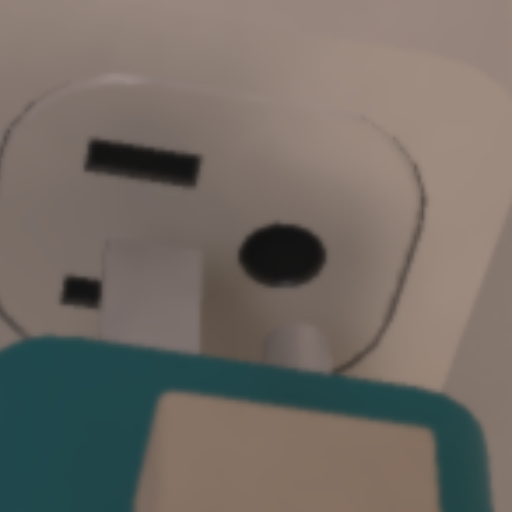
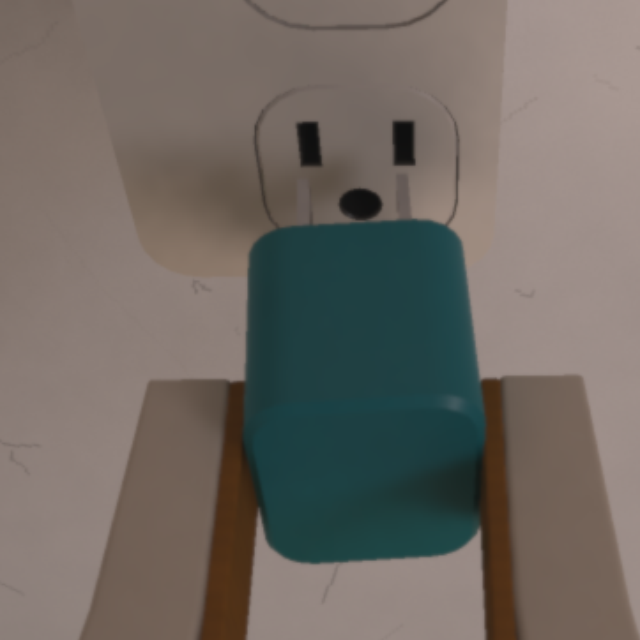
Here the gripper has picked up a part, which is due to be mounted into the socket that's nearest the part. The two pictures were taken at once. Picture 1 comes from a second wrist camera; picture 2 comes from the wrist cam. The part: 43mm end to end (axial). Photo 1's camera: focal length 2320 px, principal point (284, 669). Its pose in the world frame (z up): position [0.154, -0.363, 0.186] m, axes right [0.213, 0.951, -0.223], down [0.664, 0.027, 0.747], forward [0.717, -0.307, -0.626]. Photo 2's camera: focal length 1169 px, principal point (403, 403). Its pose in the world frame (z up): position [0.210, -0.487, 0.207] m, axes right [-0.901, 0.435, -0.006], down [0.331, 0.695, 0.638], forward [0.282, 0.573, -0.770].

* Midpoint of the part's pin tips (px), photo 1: (211, 332)
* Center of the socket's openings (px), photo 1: (200, 243)
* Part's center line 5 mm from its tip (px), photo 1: (211, 381)
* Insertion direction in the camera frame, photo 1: [0.00, -0.80, 0.61]
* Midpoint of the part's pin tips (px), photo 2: (355, 221)
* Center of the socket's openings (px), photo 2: (358, 173)
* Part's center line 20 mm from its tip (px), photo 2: (361, 333)
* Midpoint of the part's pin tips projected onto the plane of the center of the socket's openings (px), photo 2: (357, 178)
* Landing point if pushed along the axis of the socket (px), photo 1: (214, 248)
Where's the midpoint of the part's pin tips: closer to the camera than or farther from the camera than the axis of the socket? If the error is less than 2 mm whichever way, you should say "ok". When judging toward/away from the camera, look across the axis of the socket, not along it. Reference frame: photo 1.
ok
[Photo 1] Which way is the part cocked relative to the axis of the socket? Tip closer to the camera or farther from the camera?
Farther
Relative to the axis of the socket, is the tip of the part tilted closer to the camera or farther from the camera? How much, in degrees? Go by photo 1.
3 degrees farther
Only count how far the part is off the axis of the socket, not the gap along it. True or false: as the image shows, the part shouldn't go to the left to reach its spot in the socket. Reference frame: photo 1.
False
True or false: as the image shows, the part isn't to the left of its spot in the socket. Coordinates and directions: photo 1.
True
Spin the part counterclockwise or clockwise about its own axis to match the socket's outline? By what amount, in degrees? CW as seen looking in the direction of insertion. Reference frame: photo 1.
0 degrees
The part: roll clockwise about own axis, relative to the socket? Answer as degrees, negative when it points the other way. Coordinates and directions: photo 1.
0
